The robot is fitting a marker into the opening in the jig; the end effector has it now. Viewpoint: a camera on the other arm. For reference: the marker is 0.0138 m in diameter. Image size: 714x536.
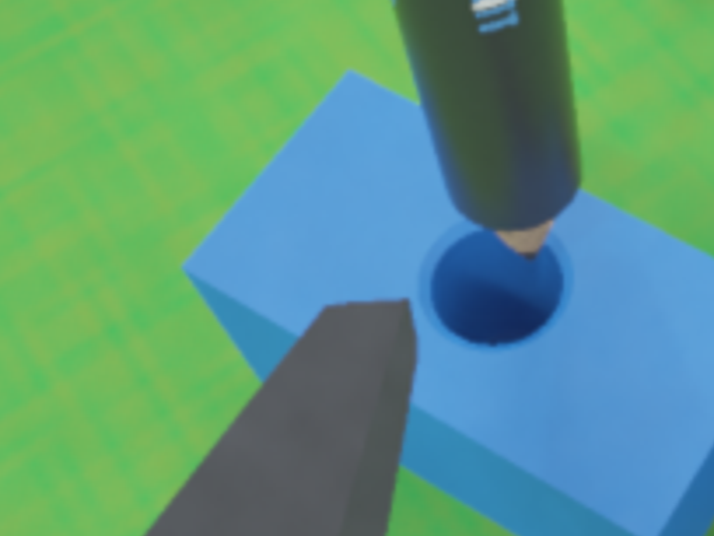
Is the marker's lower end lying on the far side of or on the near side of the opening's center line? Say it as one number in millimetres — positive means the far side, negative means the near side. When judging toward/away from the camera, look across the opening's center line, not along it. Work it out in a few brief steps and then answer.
Bottom at [530, 255], opening at [495, 280]
Gap along the axis ≈ 3.2 mm
Pushed straight in, it lands at [533, 268]
Its miss has a component of 3.0 px to the far side
Scale that way ≈ 7.91 px/mm
Offset = 3.0 / 7.91 = 0.4 mm
=> +0.4

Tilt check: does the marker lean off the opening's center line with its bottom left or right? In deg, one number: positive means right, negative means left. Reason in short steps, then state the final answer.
Bottom at [530, 255]
30 mm back along its center line: [498, 95]
If it were straight, that would be at [500, 100]
The difference has a component of 1.6 px left
At about 11.07 px/mm, that's 1.6 / 11.07 = 0.1 mm
Its rear end leans asin(0.1 / 30) = 0° that way
=> 0

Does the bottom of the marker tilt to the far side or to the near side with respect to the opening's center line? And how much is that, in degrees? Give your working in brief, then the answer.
If it were straight, the marker would be seen about 28° from end-on
It's seen about 29° from end-on
Its rear end leans 29 - 28 = 1° to the far side, so its bottom points to the near side
=> Near side, 1 deg

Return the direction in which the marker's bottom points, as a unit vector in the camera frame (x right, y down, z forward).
[0.03, 0.49, 0.87]

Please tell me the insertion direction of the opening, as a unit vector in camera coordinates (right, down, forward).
[0.02, 0.47, 0.88]

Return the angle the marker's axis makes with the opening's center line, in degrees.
1 deg
